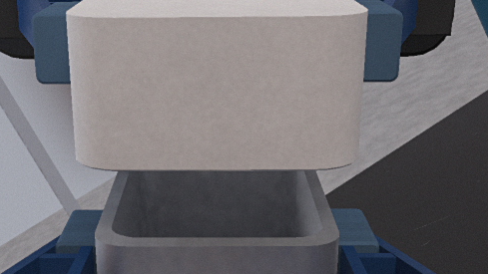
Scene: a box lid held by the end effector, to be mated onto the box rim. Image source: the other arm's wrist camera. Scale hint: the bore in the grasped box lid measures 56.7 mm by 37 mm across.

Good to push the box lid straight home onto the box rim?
Yes. It's lined up and straight, so push it straight on.
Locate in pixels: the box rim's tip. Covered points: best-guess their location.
(216, 185)
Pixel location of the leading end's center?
(216, 119)
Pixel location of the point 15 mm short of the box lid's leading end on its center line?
(216, 27)
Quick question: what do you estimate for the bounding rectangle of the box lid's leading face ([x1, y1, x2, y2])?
[67, 84, 366, 172]
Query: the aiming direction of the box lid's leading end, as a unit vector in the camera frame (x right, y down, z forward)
[0.01, 0.93, 0.38]
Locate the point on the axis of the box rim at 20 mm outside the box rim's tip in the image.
(216, 68)
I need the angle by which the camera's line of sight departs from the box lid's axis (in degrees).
77°
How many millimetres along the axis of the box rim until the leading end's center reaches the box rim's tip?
11.5 mm
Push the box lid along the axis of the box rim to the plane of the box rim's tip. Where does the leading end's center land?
(216, 185)
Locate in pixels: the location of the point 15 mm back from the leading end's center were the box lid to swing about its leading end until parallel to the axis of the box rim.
(216, 27)
